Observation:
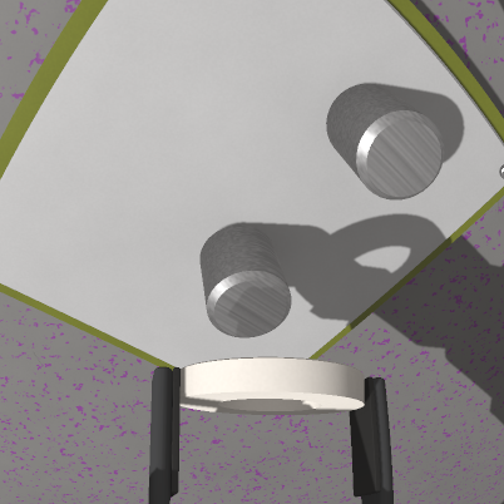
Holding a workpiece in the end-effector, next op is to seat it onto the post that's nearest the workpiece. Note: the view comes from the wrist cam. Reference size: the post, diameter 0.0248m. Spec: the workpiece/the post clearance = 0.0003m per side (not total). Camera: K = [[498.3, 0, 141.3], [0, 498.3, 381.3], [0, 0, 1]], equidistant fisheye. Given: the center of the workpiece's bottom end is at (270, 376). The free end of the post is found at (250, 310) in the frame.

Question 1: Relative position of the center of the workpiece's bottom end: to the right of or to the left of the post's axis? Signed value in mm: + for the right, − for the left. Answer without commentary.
1
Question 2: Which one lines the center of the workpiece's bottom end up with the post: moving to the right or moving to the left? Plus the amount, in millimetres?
Left, 1 mm
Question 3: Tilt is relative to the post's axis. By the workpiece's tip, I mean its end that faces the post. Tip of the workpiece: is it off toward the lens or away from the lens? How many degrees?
Toward the lens, 31.3°
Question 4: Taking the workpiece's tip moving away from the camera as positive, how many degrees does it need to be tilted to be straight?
31.3°
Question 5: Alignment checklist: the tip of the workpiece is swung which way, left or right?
right
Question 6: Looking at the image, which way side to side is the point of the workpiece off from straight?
Right
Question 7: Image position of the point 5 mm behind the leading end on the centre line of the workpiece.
(269, 397)
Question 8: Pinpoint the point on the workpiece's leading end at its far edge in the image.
(283, 390)
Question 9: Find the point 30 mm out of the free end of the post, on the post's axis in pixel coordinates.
(268, 390)
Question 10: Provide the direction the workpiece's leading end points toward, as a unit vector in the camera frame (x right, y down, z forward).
[0.05, -0.99, 0.16]
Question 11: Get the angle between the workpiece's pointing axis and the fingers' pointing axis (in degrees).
8.1°
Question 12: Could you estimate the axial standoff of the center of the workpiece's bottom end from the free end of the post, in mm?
26 mm
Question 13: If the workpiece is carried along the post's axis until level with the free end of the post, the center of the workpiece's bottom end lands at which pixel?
(254, 309)
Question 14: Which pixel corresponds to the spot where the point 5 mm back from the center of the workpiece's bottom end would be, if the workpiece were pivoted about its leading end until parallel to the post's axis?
(273, 392)
